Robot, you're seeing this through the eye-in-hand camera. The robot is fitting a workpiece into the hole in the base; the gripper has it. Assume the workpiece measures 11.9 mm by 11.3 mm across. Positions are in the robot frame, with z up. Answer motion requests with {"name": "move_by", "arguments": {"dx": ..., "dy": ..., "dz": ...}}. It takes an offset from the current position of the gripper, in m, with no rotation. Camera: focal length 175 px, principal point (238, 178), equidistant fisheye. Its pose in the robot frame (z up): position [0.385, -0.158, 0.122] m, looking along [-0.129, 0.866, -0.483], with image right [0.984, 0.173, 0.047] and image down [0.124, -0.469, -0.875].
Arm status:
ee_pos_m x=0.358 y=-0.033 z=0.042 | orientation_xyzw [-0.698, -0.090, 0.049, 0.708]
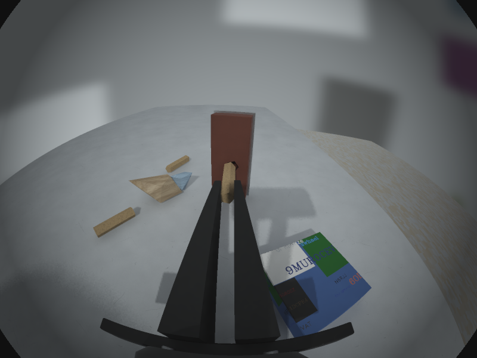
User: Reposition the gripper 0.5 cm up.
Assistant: {"name": "move_by", "arguments": {"dx": 0.000, "dy": 0.000, "dz": 0.005}}

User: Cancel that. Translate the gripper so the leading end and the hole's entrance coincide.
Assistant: {"name": "move_by", "arguments": {"dx": 0.003, "dy": 0.001, "dz": 0.000}}
